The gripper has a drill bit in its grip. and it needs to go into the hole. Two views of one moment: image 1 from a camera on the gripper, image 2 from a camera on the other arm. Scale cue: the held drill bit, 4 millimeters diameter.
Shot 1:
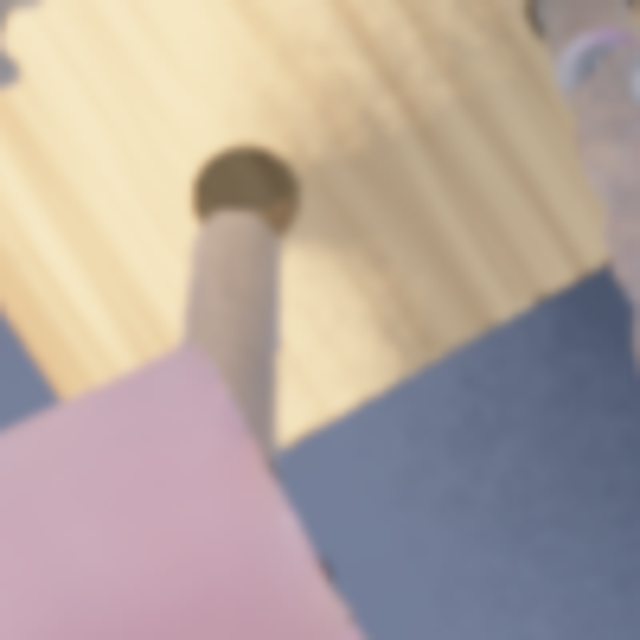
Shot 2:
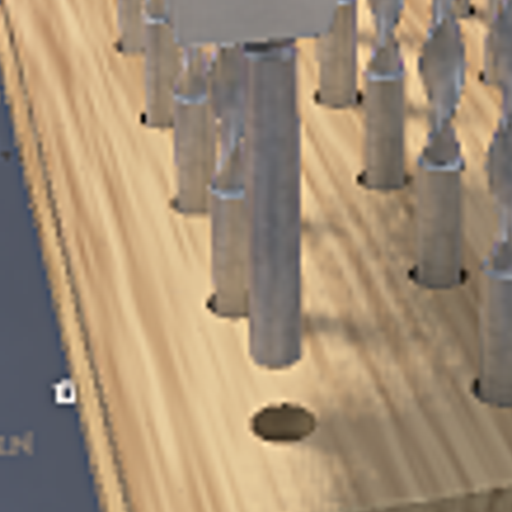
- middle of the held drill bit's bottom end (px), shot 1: (235, 250)
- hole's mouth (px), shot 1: (245, 196)
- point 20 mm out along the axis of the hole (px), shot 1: (236, 374)
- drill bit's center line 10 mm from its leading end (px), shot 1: (230, 340)
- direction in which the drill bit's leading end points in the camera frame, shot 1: [0.00, -0.18, 0.98]
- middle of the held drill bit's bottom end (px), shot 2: (276, 357)
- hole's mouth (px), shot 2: (283, 423)
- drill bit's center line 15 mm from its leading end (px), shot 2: (272, 180)
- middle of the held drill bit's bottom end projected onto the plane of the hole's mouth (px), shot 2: (278, 424)
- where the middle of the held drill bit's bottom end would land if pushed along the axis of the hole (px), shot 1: (238, 202)

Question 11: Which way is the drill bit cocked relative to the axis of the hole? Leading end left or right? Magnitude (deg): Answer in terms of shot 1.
0°

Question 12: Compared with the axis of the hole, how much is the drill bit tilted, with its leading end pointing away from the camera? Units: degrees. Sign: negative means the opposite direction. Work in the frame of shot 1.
0

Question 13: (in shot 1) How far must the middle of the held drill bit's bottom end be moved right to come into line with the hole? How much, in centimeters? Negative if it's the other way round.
0.03

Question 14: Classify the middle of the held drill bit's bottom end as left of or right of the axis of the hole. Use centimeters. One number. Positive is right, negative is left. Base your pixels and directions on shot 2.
-0.04
